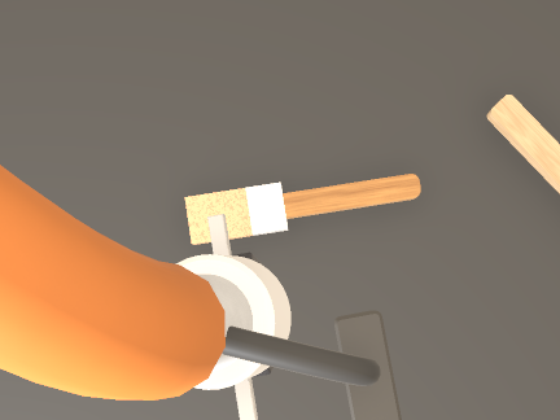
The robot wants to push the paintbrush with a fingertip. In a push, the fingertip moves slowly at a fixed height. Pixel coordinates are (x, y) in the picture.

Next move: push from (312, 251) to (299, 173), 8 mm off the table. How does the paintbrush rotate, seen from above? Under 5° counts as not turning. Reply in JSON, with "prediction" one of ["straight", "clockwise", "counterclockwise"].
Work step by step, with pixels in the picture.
In the picture, it goes mostly up.
The center of mass is at (288, 205).
The push's line passes right of the center of mass.
Pushing up, right of the center of mass, turns it counterclockwise.
Answer: {"prediction": "counterclockwise"}
